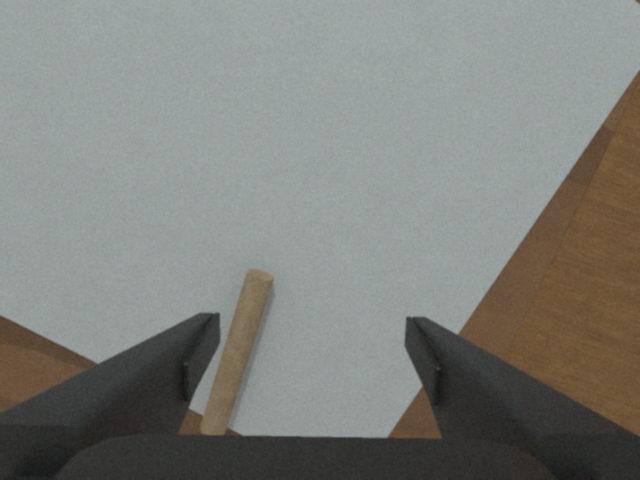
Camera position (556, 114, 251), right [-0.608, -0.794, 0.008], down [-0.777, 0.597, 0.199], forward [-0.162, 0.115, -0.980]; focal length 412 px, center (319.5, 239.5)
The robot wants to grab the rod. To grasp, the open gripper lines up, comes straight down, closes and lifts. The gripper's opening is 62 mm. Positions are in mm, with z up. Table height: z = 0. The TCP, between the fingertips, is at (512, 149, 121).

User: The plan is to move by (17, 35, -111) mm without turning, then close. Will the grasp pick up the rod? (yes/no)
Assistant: no
